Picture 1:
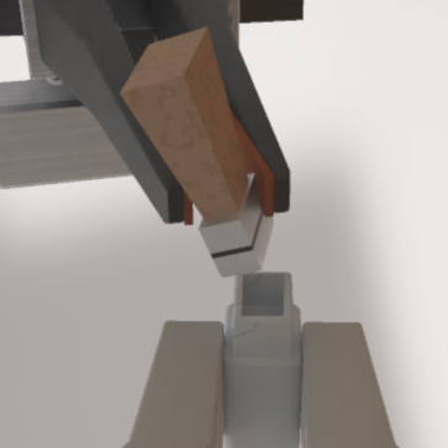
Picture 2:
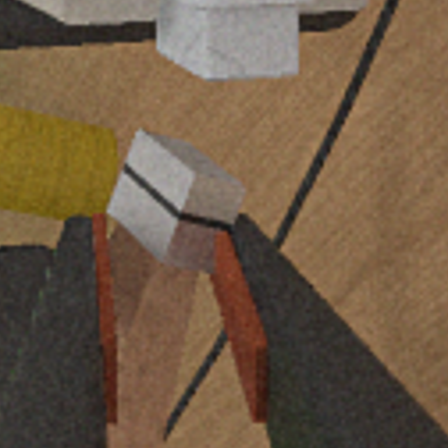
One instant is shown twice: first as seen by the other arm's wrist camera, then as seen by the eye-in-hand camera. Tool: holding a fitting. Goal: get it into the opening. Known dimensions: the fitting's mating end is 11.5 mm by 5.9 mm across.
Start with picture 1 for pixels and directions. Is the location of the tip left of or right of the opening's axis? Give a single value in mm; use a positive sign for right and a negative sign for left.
-2
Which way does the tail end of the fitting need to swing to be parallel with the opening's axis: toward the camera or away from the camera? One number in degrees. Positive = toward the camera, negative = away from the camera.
-5
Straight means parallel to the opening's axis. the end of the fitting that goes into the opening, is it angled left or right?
right
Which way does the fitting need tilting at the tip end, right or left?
Left
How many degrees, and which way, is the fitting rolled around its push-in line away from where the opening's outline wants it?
10° clockwise.
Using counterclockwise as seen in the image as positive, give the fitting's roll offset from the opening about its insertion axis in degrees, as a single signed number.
-10
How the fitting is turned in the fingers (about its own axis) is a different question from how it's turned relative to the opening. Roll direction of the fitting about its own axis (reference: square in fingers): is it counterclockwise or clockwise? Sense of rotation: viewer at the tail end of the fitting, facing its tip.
Clockwise
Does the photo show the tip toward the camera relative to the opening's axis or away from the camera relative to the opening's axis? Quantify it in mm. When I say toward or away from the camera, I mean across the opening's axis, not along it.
4 mm toward
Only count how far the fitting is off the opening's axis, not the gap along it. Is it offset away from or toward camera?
Toward
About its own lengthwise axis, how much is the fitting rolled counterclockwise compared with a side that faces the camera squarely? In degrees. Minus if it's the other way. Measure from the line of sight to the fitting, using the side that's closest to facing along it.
-23
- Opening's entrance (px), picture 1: (263, 294)
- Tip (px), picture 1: (249, 250)
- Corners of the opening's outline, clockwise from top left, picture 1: (242, 274), (284, 274), (285, 316), (240, 315)
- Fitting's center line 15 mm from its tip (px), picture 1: (208, 158)
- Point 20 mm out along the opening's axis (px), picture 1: (264, 167)
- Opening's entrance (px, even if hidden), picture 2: (224, 64)
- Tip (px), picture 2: (191, 156)
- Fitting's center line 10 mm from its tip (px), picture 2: (153, 257)
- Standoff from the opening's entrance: 9 mm
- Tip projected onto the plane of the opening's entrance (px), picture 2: (190, 58)
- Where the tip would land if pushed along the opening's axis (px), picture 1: (249, 306)
